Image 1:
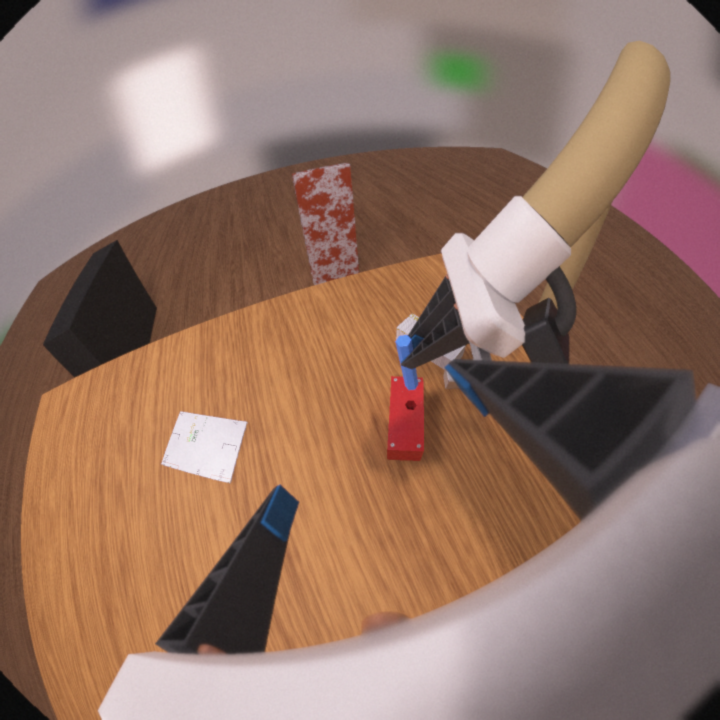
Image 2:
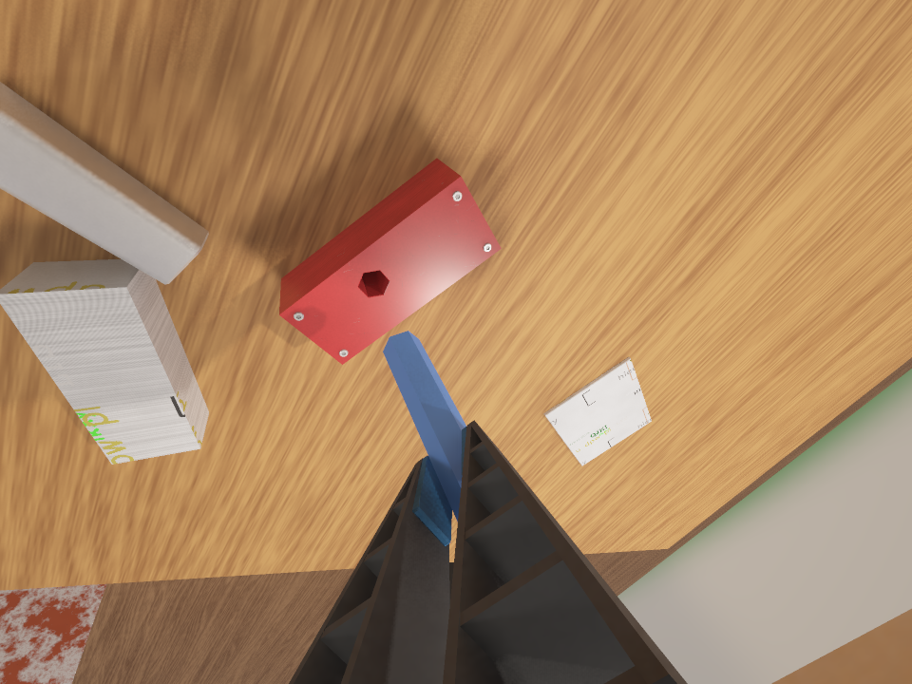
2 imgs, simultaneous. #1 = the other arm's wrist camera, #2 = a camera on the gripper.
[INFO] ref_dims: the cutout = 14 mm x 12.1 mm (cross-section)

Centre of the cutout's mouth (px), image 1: (410, 405)
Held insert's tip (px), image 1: (411, 385)
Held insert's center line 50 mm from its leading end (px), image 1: (406, 356)
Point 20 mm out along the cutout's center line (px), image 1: (412, 396)
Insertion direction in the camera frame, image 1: [0.05, 0.62, 0.79]
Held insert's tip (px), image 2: (400, 344)
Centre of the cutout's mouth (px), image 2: (374, 284)
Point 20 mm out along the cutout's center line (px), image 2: (381, 307)
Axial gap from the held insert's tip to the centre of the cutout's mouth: 44.7 mm
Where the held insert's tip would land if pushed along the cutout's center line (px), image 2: (379, 286)
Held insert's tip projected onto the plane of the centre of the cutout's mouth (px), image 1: (408, 405)
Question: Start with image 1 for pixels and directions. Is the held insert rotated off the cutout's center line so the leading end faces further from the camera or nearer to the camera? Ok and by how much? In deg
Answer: Further, 2°
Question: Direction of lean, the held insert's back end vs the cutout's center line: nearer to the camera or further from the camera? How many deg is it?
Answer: Nearer, 2°
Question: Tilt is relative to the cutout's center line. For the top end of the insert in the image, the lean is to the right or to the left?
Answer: left
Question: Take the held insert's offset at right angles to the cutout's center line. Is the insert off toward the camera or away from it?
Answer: toward
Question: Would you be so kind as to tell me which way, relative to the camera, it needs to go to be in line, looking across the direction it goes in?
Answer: Away from the camera
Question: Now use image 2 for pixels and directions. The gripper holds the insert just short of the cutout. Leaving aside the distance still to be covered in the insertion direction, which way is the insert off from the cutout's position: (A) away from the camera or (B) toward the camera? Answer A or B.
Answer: A
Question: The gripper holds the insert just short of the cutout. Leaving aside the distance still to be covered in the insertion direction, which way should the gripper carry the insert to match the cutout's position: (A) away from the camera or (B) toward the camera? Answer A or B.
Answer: B
